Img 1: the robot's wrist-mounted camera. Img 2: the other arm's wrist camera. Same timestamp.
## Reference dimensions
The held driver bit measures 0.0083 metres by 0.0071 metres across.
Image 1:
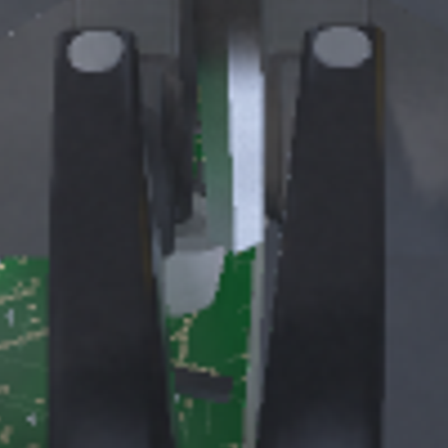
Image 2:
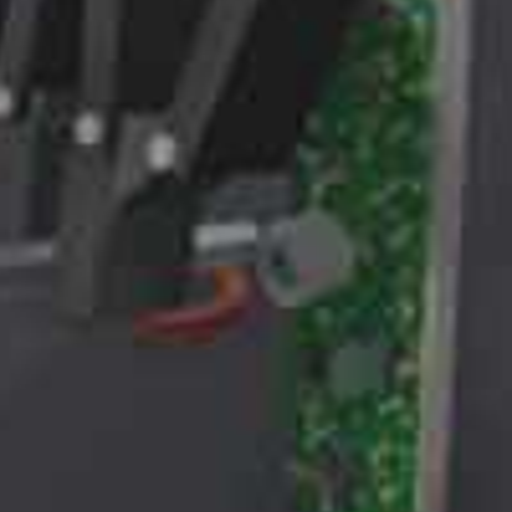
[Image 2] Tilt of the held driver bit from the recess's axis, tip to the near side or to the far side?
Far side

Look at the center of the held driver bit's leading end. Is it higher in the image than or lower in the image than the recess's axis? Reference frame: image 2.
Higher

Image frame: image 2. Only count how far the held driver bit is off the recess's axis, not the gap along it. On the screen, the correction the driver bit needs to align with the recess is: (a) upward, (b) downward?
(b) downward

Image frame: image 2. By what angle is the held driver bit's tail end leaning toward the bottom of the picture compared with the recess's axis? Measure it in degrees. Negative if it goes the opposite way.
-7.9

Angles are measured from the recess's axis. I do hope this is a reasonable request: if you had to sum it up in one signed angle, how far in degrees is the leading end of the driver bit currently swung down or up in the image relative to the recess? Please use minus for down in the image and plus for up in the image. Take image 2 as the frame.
-7.9°

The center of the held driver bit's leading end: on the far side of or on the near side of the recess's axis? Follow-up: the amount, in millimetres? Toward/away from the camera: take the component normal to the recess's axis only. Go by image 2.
Far side, 5.6 mm

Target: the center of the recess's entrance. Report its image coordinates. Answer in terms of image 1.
(177, 219)

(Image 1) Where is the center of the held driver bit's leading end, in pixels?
(236, 230)

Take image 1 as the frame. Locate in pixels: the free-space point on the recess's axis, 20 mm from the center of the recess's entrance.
(205, 92)

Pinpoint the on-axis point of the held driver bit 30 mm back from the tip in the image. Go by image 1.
(229, 69)

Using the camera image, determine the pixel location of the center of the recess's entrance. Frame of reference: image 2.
(280, 267)

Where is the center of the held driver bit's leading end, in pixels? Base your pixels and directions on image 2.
(248, 244)

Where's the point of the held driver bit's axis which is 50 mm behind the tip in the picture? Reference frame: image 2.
(48, 266)

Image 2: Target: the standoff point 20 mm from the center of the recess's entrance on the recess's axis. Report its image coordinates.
(188, 301)

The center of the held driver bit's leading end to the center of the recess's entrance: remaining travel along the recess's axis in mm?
1.4 mm

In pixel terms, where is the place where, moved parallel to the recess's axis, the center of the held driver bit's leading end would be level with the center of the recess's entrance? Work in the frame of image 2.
(254, 242)

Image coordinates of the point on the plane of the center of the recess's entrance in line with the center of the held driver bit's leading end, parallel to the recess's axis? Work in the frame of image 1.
(234, 238)
